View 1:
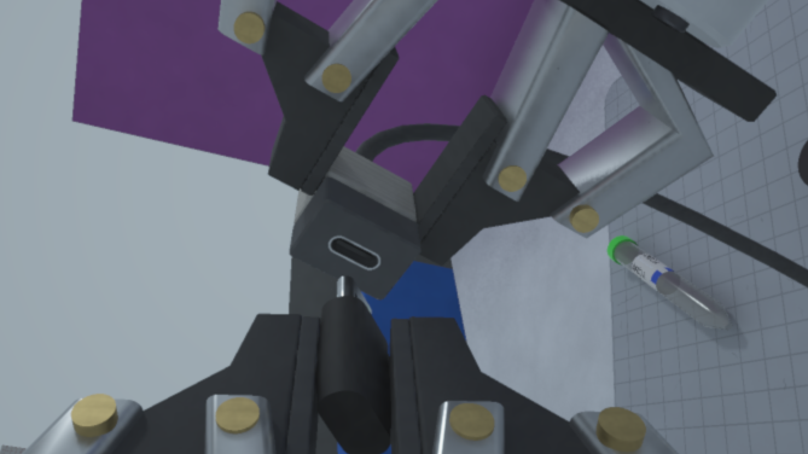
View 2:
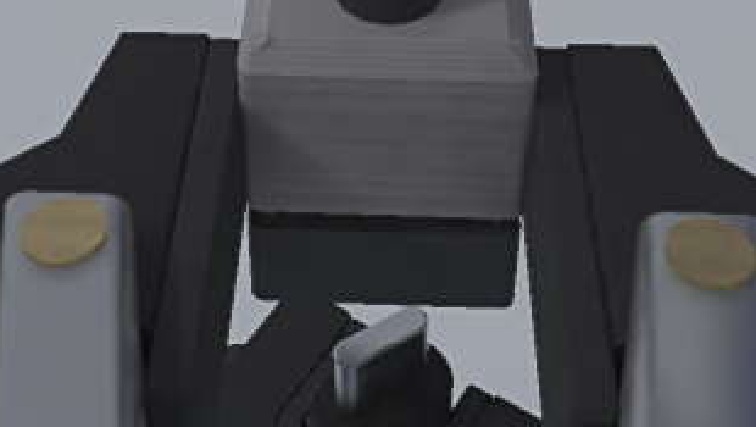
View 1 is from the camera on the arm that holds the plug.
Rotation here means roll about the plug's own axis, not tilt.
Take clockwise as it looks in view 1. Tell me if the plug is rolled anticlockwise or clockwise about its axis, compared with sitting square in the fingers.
Anticlockwise

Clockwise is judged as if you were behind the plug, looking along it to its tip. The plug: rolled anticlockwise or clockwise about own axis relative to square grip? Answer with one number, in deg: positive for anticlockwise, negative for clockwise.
26

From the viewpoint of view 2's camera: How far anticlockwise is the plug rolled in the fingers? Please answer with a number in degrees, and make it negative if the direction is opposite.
-26

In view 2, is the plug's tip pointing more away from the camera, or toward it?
Toward
